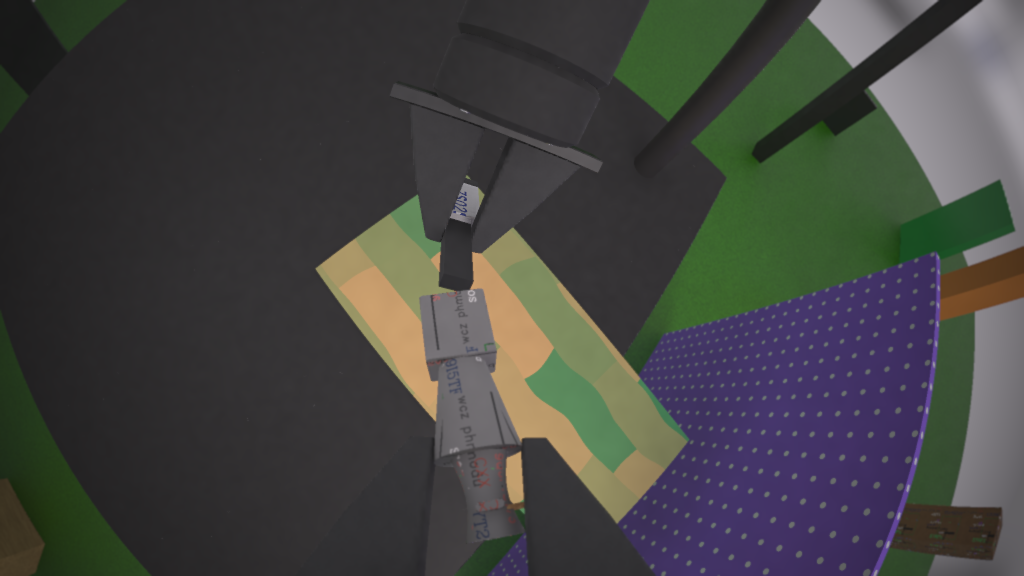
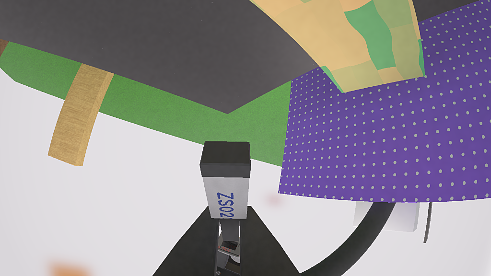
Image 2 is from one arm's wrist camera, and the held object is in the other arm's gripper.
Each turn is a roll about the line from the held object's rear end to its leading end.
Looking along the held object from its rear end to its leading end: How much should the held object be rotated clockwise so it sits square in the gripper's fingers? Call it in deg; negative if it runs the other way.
-2
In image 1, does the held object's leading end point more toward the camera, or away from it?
Away
